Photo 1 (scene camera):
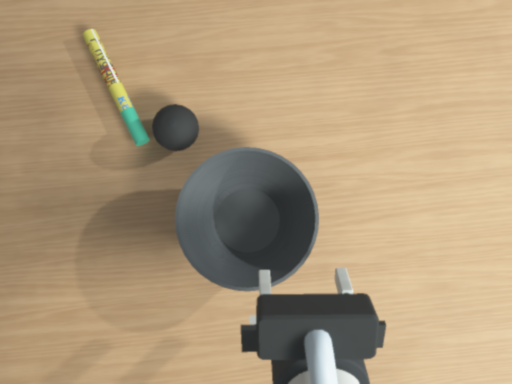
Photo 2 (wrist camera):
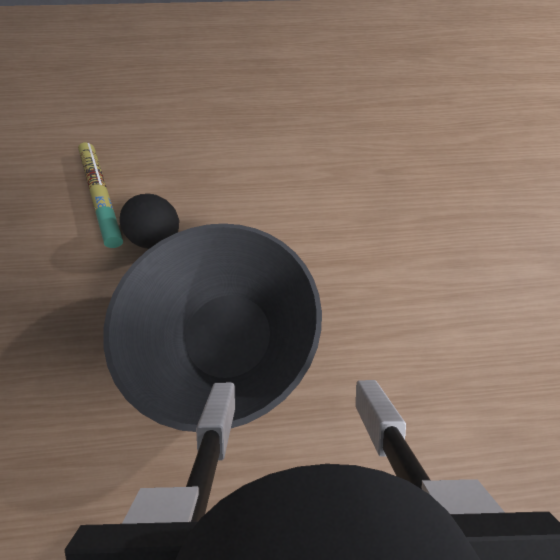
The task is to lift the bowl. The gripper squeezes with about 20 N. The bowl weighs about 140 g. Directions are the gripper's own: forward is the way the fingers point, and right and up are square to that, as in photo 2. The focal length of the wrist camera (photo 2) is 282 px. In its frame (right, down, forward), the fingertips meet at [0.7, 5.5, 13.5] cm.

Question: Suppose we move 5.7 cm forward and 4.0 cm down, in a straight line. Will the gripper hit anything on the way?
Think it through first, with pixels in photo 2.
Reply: Path of the gripper's tip: [295, 395] to [288, 401]
Height above the table: 9.2 cm to 2.2 cm
After 3.1 cm, a finger hits the bowl at [237, 419].
Answer: Yes
